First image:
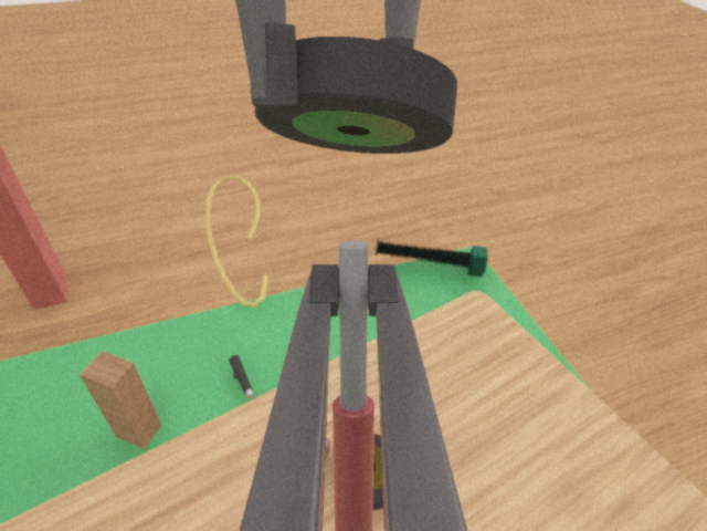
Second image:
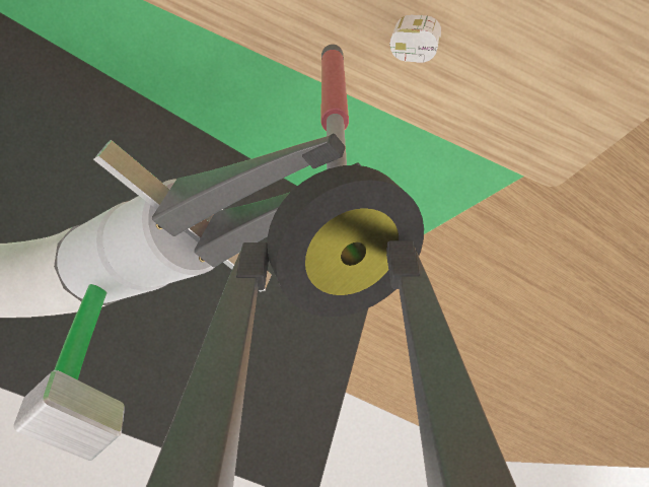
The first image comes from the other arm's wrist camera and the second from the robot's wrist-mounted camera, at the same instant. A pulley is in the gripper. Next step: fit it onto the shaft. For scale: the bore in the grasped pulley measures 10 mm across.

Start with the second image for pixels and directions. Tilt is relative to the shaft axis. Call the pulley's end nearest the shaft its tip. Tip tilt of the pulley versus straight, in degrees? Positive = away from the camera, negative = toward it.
+7°
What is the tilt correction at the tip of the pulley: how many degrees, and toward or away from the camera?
7° toward the camera
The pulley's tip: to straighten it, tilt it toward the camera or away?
Toward, by 7°.
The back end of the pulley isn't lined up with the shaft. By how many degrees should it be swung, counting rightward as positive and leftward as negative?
-20°
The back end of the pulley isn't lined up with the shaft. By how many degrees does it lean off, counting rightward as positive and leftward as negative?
+20°
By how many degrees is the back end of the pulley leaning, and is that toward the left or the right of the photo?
20°, toward the right.
